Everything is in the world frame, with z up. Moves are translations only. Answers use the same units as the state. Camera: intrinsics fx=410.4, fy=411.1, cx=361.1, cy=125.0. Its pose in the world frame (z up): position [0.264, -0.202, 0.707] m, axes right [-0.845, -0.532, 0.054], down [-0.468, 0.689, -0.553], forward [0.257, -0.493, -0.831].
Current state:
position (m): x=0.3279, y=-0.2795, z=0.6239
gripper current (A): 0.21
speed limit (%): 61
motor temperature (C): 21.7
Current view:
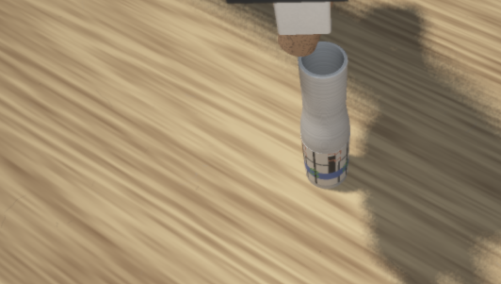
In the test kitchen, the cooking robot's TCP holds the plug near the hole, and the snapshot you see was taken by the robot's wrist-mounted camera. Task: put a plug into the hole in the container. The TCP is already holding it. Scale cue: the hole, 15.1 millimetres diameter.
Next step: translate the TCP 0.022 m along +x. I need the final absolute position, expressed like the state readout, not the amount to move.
x=0.3499, y=-0.2795, z=0.6239
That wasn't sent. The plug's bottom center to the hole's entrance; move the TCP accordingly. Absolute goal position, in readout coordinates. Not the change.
x=0.3213, y=-0.2846, z=0.6154
